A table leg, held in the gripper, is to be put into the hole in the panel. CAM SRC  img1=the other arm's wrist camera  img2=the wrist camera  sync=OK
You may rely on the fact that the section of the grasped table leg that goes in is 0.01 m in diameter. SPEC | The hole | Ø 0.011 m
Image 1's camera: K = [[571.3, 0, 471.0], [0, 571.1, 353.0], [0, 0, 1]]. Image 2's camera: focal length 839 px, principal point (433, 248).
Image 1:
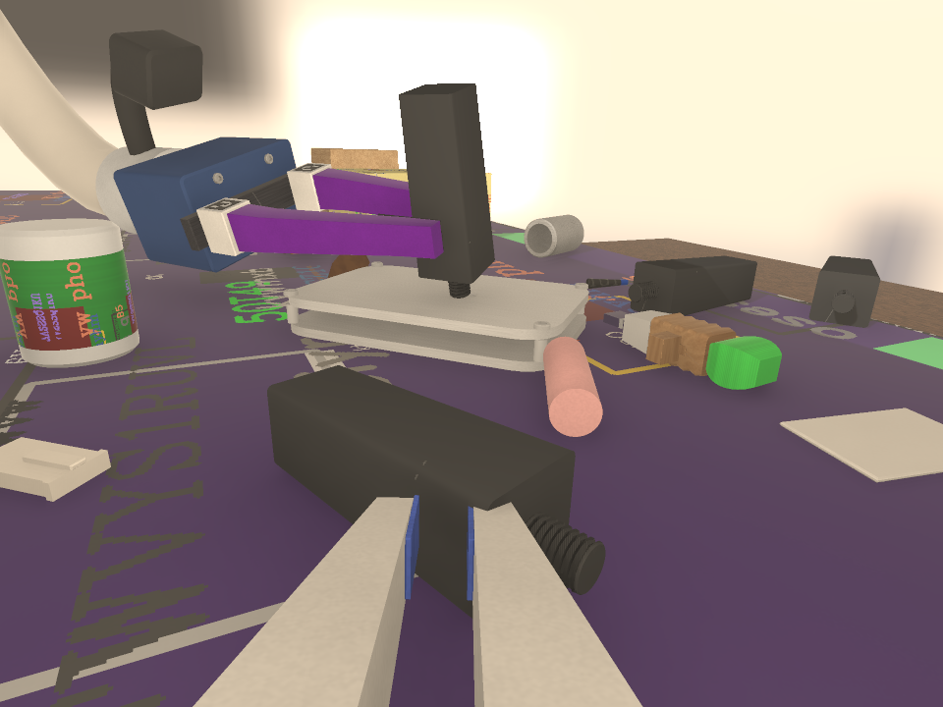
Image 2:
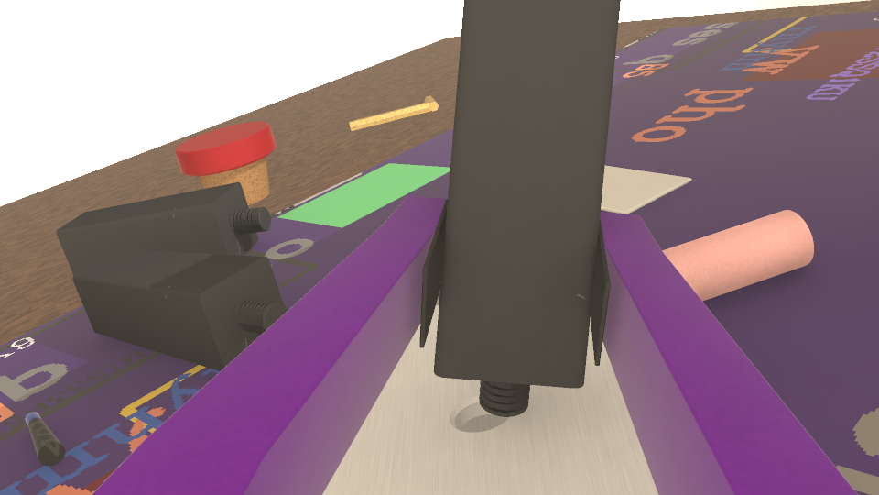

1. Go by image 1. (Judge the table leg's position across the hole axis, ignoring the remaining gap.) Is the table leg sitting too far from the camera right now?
No
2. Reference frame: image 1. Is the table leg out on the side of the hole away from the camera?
No
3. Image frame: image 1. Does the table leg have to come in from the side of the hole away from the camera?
No
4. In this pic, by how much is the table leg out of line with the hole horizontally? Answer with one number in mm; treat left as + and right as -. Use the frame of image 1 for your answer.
+2.0 mm
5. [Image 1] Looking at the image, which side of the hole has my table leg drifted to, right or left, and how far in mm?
Left, 2.0 mm
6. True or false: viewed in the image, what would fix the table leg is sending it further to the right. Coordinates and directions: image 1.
True
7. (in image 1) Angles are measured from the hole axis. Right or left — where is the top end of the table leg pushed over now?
It is pushed over to the left.
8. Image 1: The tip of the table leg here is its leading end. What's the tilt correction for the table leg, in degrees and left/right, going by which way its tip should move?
6° left
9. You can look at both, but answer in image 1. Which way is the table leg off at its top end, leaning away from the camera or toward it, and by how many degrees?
Toward the camera, 14°
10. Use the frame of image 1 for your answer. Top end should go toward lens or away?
away
